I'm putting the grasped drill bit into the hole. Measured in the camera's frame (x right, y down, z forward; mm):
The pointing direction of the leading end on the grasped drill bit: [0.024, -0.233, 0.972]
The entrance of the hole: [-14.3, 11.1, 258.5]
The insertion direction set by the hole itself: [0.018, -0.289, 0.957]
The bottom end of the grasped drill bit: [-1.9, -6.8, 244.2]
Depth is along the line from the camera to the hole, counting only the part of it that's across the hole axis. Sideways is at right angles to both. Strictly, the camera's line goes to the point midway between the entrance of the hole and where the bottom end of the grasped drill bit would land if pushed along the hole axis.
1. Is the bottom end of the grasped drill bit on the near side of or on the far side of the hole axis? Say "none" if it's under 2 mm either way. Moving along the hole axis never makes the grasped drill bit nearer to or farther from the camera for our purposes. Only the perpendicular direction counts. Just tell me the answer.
Near side

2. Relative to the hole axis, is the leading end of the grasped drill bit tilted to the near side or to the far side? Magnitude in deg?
Far side, 3°

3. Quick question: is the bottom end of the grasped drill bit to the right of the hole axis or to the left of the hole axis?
Right

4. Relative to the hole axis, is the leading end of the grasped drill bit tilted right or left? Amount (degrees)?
Right, 1°
